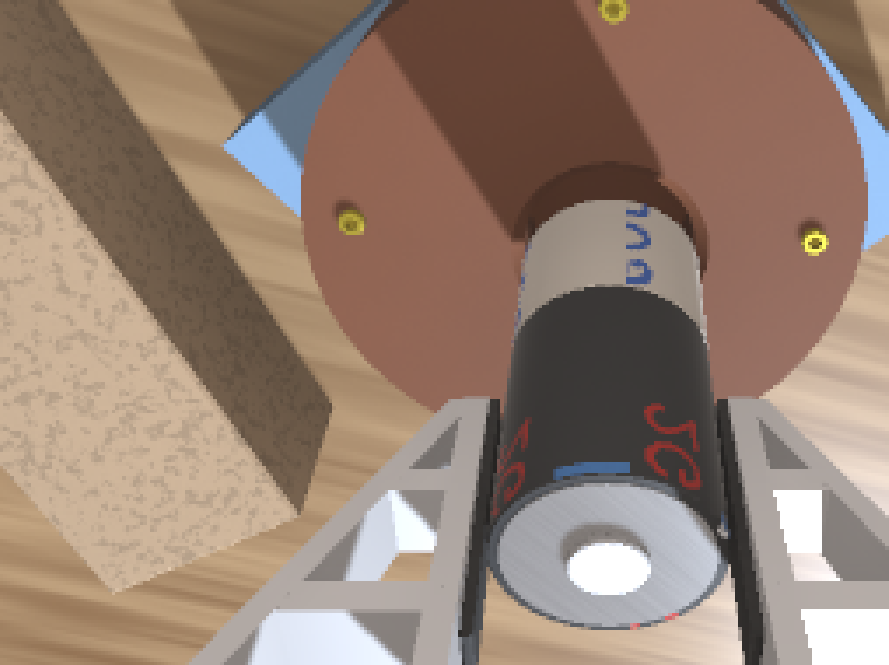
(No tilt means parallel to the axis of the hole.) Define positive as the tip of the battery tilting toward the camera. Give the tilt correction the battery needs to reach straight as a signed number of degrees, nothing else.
-6.6
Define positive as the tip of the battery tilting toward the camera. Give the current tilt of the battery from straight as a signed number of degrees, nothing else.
6.6
